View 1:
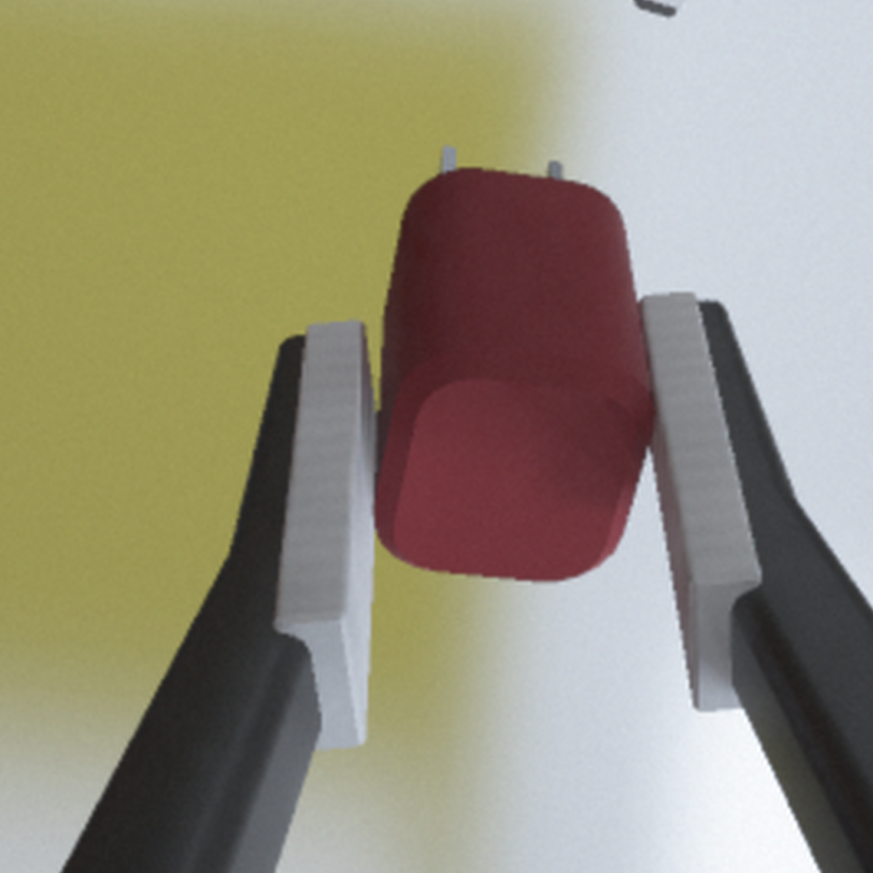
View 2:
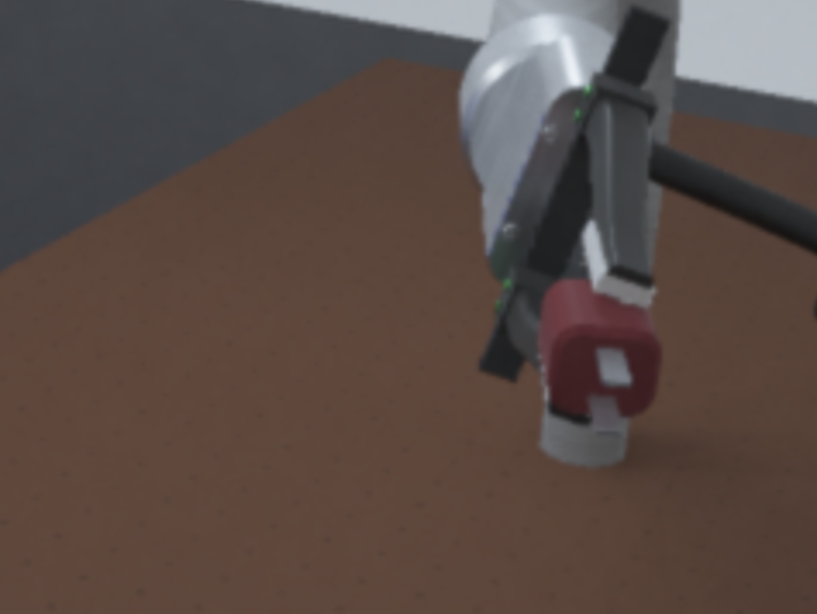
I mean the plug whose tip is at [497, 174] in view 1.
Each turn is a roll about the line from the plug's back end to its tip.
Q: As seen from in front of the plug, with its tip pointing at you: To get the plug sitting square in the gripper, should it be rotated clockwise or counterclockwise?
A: Clockwise
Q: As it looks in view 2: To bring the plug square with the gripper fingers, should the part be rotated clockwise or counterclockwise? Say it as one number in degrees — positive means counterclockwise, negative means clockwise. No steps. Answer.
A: -15
